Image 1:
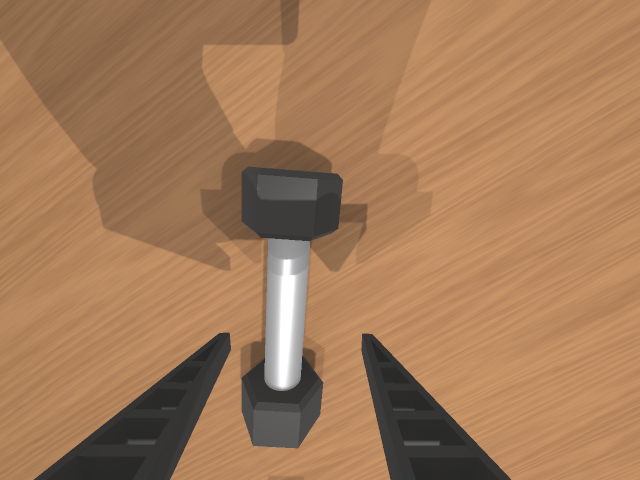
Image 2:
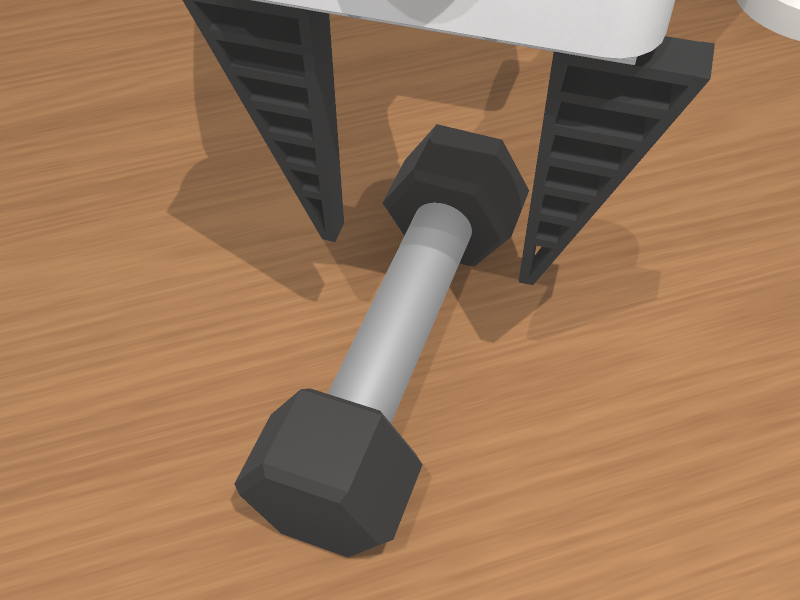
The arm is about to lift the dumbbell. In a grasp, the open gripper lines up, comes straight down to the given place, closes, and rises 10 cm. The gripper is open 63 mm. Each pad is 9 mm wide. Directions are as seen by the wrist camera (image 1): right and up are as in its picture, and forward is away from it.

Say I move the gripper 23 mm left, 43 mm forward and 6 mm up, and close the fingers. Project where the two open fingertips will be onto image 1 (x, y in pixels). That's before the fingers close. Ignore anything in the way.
[217, 306] and [315, 307]

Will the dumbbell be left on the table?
No

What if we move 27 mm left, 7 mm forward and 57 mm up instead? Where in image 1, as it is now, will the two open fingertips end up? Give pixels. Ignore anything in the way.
[182, 224] and [306, 225]

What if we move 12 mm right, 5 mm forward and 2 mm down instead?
[257, 341] and [383, 341]
